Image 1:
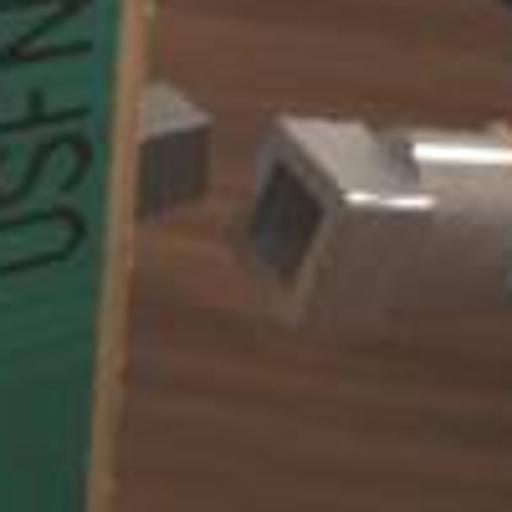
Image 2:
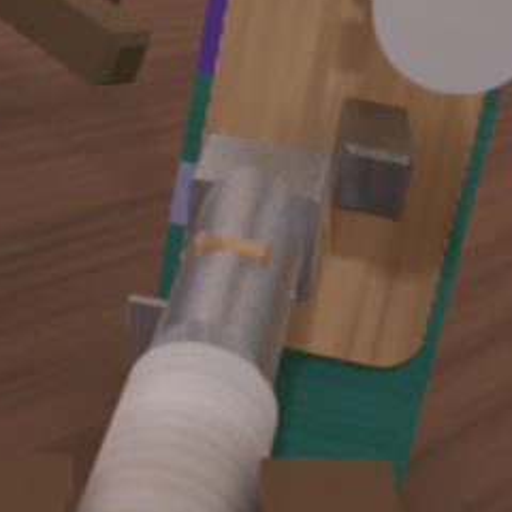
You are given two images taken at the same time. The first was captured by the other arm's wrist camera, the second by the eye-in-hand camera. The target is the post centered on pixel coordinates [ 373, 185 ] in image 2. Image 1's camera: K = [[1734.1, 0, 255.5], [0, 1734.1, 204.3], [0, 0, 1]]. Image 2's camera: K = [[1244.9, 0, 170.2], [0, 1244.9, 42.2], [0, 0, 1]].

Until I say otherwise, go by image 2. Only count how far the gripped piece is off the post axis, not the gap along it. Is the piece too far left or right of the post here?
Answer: left
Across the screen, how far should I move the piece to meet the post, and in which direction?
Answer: 13 mm to the right
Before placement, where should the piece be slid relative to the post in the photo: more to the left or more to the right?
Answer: It should be slid more to the right.
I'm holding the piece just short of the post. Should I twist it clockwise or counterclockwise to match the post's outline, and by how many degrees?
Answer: Clockwise, 5 degrees.
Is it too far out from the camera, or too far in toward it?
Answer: Too far out from the camera, 1 mm.
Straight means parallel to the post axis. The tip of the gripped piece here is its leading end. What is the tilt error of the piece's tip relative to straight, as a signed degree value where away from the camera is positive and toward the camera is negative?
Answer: -13°
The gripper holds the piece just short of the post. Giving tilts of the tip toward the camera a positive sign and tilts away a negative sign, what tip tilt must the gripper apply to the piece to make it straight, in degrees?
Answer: -13°
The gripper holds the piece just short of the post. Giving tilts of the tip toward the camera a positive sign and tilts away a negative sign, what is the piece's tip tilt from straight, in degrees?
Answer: +13°
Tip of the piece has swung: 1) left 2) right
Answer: 2
